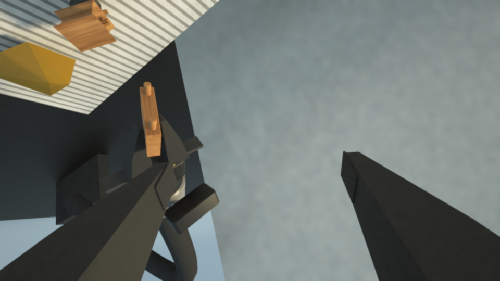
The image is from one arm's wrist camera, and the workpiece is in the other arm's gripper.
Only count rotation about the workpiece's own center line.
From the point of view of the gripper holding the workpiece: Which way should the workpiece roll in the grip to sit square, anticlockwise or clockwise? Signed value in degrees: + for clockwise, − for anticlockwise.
20
